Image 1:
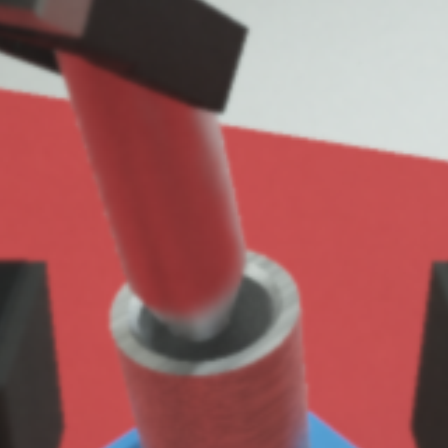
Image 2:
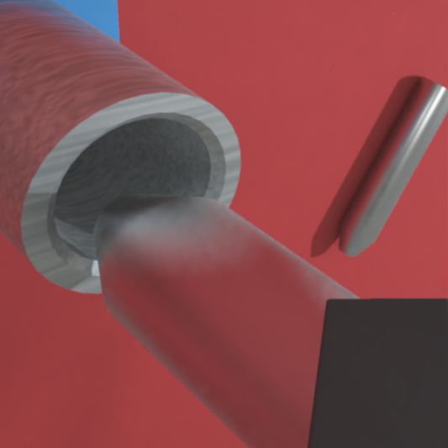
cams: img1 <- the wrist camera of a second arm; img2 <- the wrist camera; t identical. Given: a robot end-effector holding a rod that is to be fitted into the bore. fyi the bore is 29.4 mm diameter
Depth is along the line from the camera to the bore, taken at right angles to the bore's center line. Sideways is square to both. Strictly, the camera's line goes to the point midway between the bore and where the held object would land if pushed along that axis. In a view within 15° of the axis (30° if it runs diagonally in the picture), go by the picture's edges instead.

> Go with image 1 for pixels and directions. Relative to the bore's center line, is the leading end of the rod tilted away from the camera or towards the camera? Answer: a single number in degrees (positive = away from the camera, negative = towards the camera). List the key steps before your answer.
If it were straight, the rod would be seen about 48° from end-on
It's seen about 51° from end-on
Its back end leans 51 - 48 = 3° away from the camera, so its leading end points towards the camera
Answer: -3

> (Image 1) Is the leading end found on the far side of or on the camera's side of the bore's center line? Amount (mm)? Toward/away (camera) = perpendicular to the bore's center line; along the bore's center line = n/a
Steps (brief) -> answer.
Image 1: leading end at [200, 321], bore at [204, 306]
Image 2: leading end at [129, 224], bore at [147, 197]
Let g be the gap along the axis, d the offset away from image 1's camera, and s the offset to the right in image 1
s ≈ -1.3 mm
In image 1 it looks -3.1 mm out along the axis: 0.75 g + 0.66 d = -3.1
In image 2 it looks 5.5 mm across the axis (down is positive): -0.93 d - 0.38 s = 5.5
Solving: g = 0.6 mm, d = -5.4 mm
Answer: camera's side, 5.4 mm

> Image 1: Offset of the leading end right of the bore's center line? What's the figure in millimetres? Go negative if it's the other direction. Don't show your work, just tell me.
-1.3

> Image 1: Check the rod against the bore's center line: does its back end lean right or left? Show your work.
Leading end at [200, 321]
30 mm back along its center line: [169, 201]
If it were straight, that would be at [180, 204]
The difference has a component of 10.6 px left
At about 5.33 px/mm, that's 10.6 / 5.33 = 2.0 mm
Its back end leans asin(2.0 / 30) = 4° that way, so its leading end points right
Answer: left

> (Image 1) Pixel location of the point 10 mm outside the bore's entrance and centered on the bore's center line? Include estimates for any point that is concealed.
[198, 270]

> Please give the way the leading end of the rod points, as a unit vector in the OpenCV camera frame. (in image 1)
[0.18, 0.78, 0.59]

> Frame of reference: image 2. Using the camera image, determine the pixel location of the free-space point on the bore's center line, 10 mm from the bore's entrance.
[181, 225]

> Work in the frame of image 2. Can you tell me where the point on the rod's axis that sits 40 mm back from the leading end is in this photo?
[277, 345]

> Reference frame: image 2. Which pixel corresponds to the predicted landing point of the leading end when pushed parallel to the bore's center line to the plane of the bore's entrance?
[127, 222]

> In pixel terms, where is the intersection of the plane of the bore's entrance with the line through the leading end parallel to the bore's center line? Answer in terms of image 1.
[201, 324]
